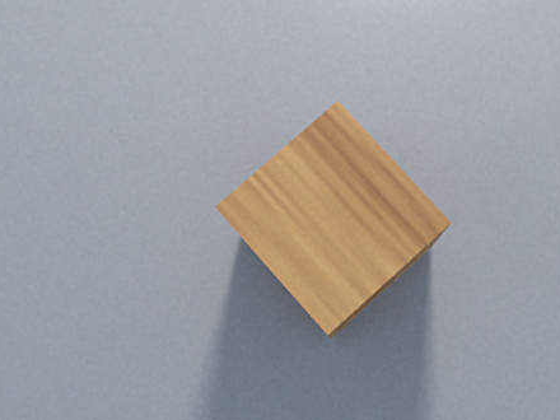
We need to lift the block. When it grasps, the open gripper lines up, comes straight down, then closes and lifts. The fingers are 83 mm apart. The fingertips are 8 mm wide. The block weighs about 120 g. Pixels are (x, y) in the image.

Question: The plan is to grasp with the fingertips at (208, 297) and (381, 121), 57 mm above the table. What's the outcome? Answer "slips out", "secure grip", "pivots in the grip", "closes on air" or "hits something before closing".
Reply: secure grip
